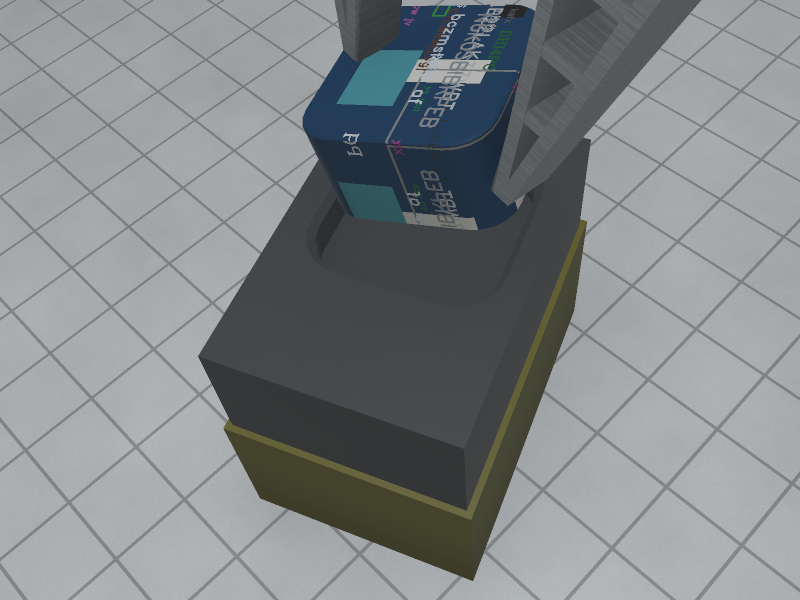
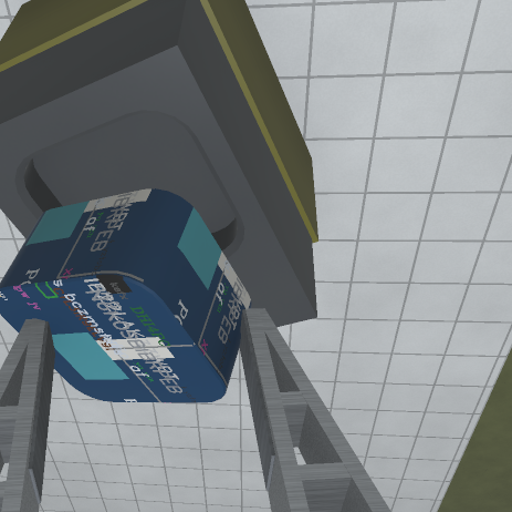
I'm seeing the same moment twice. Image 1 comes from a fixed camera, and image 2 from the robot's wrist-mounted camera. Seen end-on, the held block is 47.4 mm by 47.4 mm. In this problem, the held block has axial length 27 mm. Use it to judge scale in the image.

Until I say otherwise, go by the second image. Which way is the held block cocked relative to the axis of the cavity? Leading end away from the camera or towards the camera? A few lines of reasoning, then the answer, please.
If it were straight, the held block would be seen about 45° from end-on
It's seen about 54° from end-on
Its rear end leans 54 - 45 = 9° away from the camera, so its leading end points towards the camera
Final answer: Towards
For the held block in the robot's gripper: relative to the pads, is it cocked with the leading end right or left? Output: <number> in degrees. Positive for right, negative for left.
21
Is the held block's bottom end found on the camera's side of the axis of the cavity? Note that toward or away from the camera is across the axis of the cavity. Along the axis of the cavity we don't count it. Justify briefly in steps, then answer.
The second image: leading end at (145, 265), cavity at (131, 210)
The first image: leading end at (449, 154), cavity at (426, 209)
Let g be the gap along the axis, d the offset away from the second image's camera, and s the offset to the right in the second image
s ≈ 6.6 mm
In the second image it looks 12.9 mm out along the axis: 0.65 g + 0.76 d - 0.02 s = 12.9
In the first image it looks 12.8 mm out along the axis: 0.64 g - 0.35 d - 0.68 s = 12.8
Solving: g = 24.8 mm, d = -4.1 mm
Final answer: Yes
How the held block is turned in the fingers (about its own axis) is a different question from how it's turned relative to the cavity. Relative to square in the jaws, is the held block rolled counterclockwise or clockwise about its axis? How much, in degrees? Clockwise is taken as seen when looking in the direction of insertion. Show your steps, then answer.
Across its leading end, its midline runs from (97, 199) to (186, 320)
Square in the fingers, that would run from (142, 201) to (147, 316)
So it's rolled about 30° counterclockwise
Final answer: Counterclockwise, 30°
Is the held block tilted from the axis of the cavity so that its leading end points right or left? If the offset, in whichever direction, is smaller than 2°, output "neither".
Right
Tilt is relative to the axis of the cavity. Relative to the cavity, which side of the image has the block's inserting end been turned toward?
Right
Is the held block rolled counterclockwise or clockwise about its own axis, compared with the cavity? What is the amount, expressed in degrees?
Counterclockwise, 1°
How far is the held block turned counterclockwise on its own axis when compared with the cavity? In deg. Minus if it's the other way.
1
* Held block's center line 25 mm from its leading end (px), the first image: (421, 74)
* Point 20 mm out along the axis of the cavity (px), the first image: (422, 158)
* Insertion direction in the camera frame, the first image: [0.08, 0.56, 0.82]
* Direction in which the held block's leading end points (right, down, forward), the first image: [0.29, 0.61, 0.74]
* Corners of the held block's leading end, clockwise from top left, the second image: (27, 214), (178, 182), (261, 315), (120, 325)
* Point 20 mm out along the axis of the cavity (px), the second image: (120, 258)
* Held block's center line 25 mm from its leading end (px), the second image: (110, 343)
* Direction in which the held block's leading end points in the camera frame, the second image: [0.31, -0.75, 0.58]
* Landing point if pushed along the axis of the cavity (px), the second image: (156, 204)
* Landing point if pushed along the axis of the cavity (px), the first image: (452, 218)
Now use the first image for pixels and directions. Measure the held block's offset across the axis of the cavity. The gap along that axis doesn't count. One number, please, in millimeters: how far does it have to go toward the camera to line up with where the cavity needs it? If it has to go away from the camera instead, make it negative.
-3.9 mm
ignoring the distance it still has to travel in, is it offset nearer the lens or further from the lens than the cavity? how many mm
nearer the lens, 3.9 mm
